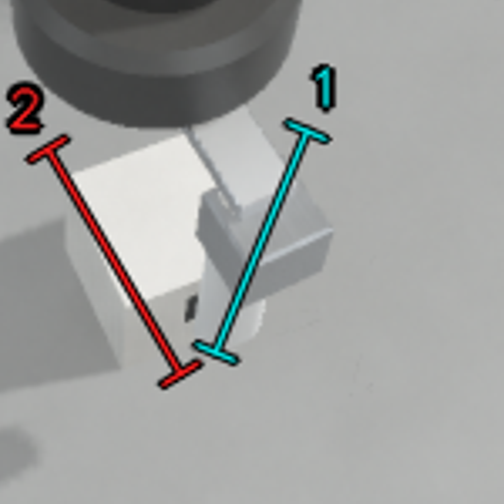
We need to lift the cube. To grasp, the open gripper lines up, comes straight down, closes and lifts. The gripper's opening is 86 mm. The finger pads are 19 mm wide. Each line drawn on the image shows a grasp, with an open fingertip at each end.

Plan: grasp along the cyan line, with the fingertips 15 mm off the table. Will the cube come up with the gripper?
No.
